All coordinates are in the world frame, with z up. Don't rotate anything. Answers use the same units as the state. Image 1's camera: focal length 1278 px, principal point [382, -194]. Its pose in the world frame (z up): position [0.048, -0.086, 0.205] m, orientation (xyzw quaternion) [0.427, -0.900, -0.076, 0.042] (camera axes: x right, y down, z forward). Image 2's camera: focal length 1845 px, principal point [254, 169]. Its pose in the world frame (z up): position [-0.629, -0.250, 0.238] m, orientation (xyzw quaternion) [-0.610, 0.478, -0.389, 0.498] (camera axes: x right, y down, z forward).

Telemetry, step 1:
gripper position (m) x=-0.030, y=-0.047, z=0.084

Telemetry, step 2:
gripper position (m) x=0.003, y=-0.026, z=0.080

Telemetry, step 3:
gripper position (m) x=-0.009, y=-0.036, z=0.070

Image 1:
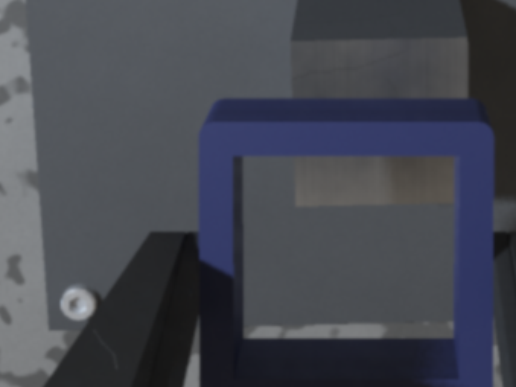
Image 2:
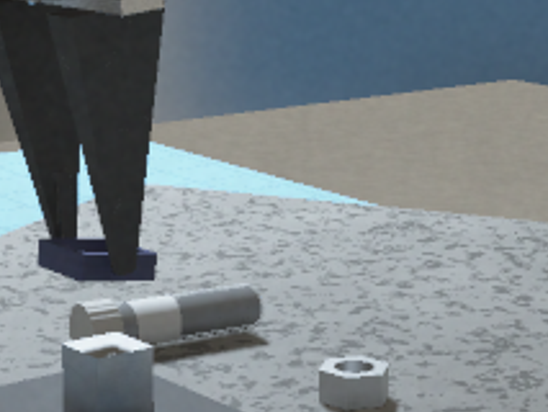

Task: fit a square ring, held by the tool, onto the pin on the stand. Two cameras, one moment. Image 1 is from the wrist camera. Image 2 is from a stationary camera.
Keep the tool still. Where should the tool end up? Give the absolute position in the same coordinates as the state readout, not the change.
x=-0.009, y=-0.036, z=0.070
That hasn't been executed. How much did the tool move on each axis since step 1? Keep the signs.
x=0.021, y=0.011, z=-0.014
